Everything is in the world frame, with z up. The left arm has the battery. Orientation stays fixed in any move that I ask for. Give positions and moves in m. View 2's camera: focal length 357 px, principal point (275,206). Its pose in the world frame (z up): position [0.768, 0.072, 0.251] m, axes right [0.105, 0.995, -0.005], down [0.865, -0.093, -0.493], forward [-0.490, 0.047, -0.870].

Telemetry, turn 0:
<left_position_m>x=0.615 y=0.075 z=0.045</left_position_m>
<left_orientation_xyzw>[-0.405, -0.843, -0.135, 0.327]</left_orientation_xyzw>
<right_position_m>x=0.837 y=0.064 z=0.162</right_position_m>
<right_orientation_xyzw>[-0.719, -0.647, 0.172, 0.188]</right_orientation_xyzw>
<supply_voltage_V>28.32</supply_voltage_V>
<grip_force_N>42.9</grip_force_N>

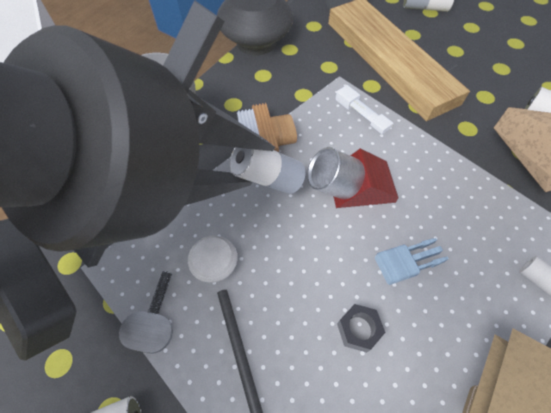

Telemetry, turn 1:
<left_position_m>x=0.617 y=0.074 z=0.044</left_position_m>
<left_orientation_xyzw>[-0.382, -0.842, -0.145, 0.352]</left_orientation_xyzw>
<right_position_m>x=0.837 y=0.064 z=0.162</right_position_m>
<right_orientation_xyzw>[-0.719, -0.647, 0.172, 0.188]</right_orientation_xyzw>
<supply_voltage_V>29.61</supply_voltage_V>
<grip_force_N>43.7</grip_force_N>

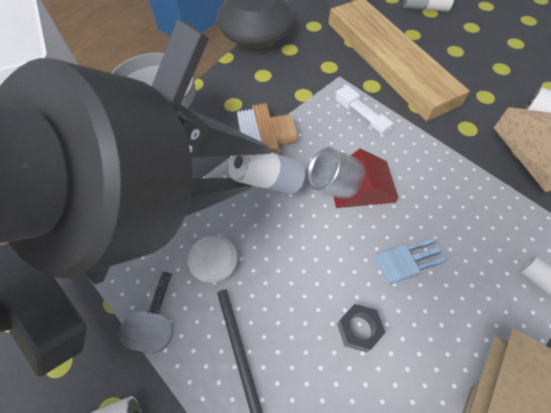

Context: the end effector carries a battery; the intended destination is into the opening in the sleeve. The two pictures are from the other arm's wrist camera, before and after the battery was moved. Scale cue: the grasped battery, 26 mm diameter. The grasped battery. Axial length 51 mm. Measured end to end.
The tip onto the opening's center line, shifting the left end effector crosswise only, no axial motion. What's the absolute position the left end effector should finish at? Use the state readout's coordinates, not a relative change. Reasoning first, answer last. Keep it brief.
Now at x=0.617 y=0.074 z=0.044
Move by x=-0.001 y=0.011 z=0.015
x: 0.617 - 0.001 = 0.616
y: 0.074 + 0.011 = 0.085
z: 0.044 + 0.015 = 0.059
Answer: x=0.616 y=0.085 z=0.059
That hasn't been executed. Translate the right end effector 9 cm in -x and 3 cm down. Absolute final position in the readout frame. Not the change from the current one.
x=0.747 y=0.064 z=0.132
